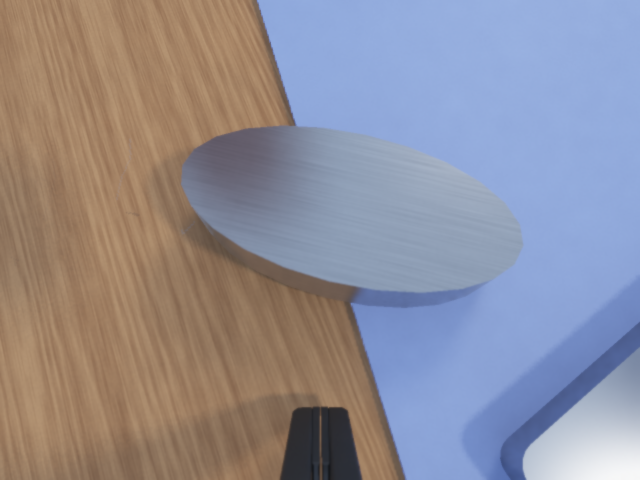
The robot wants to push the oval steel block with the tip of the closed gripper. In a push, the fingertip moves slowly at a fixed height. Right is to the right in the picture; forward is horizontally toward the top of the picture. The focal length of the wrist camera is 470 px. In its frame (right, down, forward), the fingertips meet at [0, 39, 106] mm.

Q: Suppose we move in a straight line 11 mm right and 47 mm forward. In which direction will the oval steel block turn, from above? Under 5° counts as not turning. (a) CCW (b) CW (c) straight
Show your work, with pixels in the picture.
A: The push goes from [320, 413] to [361, 218].
In the picture, it goes mostly up.
The center of mass is at [345, 219]. Projected to the push's height, it's at [344, 226].
The push's line passes right of the center of mass.
Pushing up, right of the center of mass, turns it counterclockwise.
Answer: a

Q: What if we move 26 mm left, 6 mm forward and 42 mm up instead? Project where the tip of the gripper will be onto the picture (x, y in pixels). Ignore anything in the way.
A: [142, 385]

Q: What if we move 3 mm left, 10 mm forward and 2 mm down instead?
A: [308, 366]

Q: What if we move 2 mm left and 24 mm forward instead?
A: [310, 307]

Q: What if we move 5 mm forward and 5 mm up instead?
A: [320, 389]

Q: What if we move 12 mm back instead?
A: [320, 473]

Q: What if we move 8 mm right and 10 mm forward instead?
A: [353, 368]
